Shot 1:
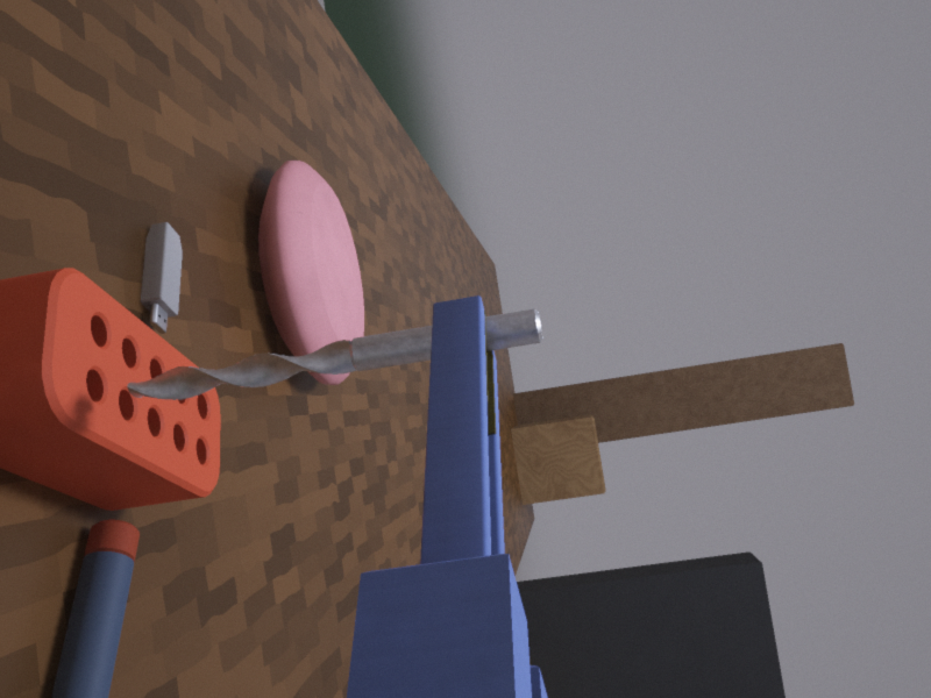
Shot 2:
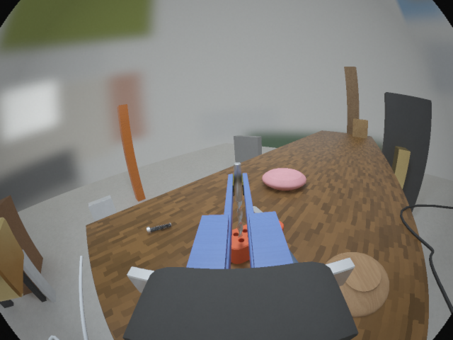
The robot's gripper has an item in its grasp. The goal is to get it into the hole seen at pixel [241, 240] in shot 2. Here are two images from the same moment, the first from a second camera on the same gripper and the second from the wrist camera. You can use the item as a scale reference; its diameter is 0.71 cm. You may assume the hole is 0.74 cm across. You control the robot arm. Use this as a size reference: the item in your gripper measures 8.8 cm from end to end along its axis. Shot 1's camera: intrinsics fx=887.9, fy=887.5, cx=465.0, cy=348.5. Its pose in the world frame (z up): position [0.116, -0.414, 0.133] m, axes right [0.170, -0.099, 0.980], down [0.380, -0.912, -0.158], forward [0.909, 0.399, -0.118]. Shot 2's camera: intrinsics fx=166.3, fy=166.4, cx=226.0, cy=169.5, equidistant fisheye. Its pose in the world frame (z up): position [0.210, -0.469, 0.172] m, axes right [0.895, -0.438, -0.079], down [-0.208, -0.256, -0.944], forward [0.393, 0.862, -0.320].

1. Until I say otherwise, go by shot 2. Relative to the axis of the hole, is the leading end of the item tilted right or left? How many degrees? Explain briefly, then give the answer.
Leading end at [240, 236]
50 mm back along its center line: [238, 199]
If it were straight, that would be at [238, 199]
The difference has a component of 0.5 px right
At about 0.99 px/mm, that's 0.5 / 0.99 = 0.5 mm
Its rear end leans asin(0.5 / 50) = 1° that way, so its leading end points left
=> Left, 1 deg
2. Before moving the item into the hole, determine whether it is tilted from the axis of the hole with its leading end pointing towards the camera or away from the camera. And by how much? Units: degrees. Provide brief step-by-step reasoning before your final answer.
Leading end at [240, 236]
50 mm back along its center line: [238, 199]
If it were straight, that would be at [238, 199]
The difference has a component of 0.2 px away from the camera
At about 0.48 px/mm, that's 0.2 / 0.48 = 0.4 mm
Its rear end leans asin(0.4 / 50) = 0° that way
=> 0 deg
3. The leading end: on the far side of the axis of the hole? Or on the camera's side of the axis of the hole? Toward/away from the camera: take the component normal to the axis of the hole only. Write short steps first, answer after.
Shot 2: leading end at [240, 236], hole at [241, 240]
Shot 1: leading end at [135, 390], hole at [97, 385]
Let g be the gap along the axis, d the offset away from shot 2's camera, and s the offset to the right in shot 2
s ≈ -1.1 mm
In shot 2 it looks 4.4 mm out along the axis: 0.73 g + 0.68 d = 4.4
In shot 1 it looks 2.4 mm across the axis (down is positive): -0.59 d + 0.81 s = 2.4
Solving: g = 11.2 mm, d = -5.6 mm
=> Camera's side
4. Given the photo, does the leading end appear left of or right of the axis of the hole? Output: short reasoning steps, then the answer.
Leading end at [240, 236], hole at [241, 240]
Gap along the axis ≈ 11.2 mm
Pushed straight in, it lands at [240, 243]
Its miss has a component of 0.9 px left
Scale that way ≈ 0.83 px/mm
Offset = 0.9 / 0.83 = 1.1 mm
=> Left
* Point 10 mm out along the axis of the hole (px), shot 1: [139, 378]
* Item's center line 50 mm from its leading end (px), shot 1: [361, 353]
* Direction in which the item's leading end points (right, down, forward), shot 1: [-0.98, 0.16, 0.10]
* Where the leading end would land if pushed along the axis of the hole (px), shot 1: [86, 398]
